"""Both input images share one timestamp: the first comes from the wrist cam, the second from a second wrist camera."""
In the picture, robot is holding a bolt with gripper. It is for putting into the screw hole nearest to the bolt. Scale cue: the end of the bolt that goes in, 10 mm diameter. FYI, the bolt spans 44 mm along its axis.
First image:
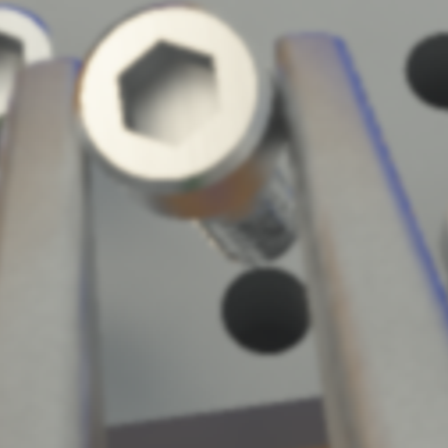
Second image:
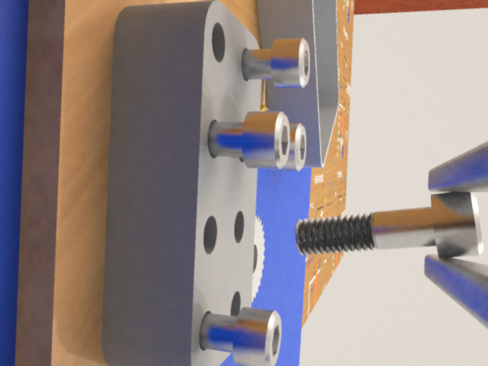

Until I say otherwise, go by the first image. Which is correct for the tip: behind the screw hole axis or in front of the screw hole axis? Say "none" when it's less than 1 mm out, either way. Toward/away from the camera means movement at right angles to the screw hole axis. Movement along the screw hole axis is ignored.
Behind
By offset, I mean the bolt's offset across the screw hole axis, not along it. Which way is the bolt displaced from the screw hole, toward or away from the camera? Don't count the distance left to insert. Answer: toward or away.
away
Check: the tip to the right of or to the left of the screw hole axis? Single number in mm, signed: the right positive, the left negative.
-1.4
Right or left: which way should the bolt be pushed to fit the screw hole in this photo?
It should be pushed to the right.
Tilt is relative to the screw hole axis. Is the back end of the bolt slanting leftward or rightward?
It slants leftward.
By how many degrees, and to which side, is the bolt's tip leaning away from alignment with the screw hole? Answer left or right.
8.5 degrees, right
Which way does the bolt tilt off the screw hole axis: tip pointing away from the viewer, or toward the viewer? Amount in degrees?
Away, 8.1 degrees
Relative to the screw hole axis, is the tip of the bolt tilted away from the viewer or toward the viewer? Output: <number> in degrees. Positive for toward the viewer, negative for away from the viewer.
-8.1
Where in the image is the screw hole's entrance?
(267, 310)
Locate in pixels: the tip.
(255, 220)
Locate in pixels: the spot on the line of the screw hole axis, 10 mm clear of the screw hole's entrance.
(267, 282)
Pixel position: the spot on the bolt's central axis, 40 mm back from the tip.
(178, 107)
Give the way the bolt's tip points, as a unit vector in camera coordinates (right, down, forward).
[0.23, 0.28, 0.93]
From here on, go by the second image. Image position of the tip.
(300, 237)
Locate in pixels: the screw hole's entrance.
(210, 235)
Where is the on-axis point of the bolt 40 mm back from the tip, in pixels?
(460, 223)
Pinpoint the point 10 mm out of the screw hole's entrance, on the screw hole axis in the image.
(244, 237)
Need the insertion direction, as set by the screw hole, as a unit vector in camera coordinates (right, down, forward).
[-0.96, -0.05, 0.29]
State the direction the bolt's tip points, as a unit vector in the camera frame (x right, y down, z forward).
[-0.91, 0.12, 0.39]
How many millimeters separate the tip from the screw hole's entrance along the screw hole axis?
25.2 mm
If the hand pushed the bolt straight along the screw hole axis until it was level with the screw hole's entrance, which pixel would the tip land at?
(212, 230)
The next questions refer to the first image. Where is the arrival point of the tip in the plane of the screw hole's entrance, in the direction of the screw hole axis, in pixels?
(255, 296)
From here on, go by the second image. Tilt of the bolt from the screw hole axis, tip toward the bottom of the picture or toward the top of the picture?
Down
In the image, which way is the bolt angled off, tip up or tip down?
Tip down
